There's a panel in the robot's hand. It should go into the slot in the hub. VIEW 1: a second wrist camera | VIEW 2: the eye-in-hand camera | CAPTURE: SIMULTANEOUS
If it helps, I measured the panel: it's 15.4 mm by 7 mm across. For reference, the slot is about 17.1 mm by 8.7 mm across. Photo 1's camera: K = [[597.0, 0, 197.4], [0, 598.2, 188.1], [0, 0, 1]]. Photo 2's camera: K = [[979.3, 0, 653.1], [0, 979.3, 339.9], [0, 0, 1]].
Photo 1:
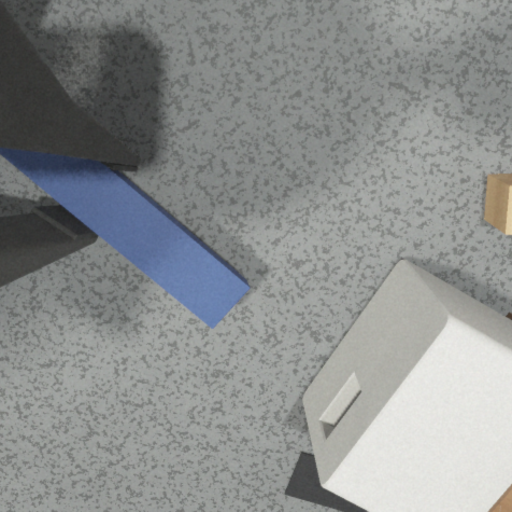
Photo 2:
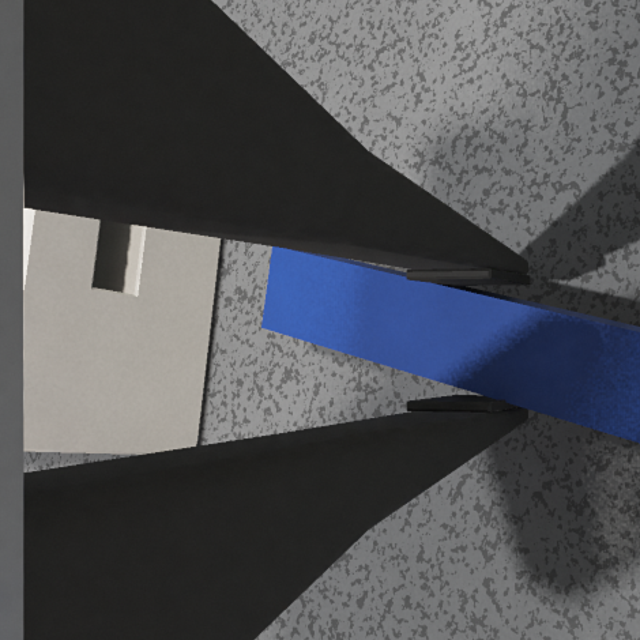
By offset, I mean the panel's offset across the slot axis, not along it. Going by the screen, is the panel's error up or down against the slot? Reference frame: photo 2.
The error is down on the screen.
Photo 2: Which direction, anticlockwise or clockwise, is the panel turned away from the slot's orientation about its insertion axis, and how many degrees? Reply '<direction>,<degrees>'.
anticlockwise,7
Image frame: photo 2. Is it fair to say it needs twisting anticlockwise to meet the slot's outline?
No
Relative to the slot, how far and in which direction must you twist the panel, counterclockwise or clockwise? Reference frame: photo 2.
Twist it 7° clockwise.
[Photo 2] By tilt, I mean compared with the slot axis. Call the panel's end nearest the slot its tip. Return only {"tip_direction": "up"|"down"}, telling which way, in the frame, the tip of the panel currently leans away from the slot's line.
{"tip_direction": "up"}
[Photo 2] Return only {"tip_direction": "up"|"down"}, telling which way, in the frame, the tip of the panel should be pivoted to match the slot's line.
{"tip_direction": "down"}
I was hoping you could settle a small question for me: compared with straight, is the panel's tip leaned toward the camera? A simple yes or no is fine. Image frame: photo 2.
No
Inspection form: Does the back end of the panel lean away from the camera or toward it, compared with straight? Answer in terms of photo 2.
The back end leans 3° toward the camera.
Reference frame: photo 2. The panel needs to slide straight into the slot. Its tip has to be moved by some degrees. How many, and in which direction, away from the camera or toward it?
3 degrees, toward the camera.
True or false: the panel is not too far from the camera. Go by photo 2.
False
